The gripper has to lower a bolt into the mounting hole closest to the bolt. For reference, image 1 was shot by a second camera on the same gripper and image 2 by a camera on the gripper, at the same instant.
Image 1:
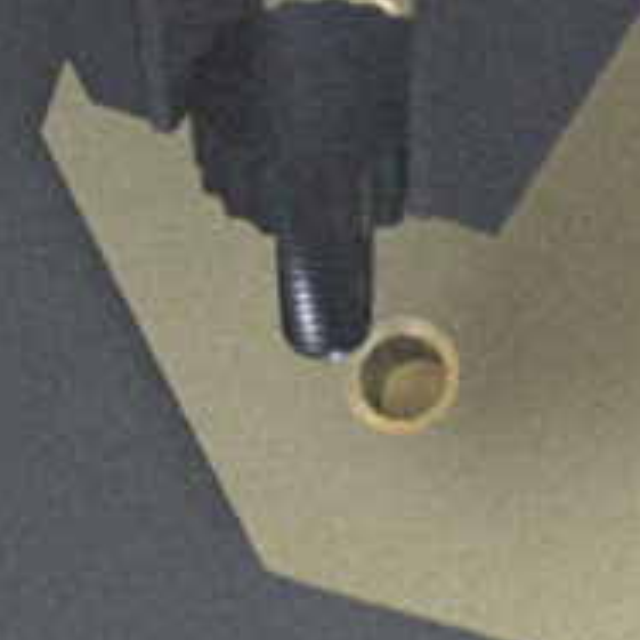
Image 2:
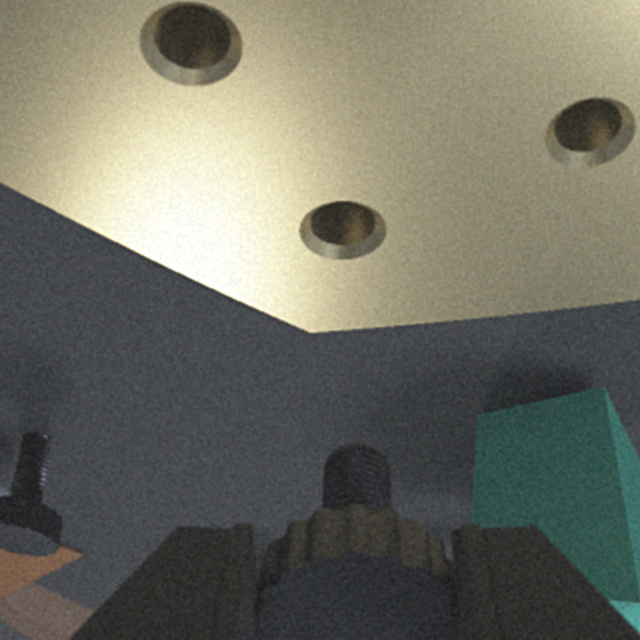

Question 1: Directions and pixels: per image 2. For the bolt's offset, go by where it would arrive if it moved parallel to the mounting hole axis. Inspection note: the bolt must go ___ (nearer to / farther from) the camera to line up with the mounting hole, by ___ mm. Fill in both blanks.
Nearer to, 3 mm
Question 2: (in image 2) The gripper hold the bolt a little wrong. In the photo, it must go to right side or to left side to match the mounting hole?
Left side
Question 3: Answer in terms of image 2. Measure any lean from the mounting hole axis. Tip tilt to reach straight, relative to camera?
29.0° toward the camera.
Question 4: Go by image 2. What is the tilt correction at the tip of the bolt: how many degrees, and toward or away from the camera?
29.0° toward the camera
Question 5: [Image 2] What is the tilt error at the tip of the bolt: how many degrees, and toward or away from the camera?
29.0° away from the camera
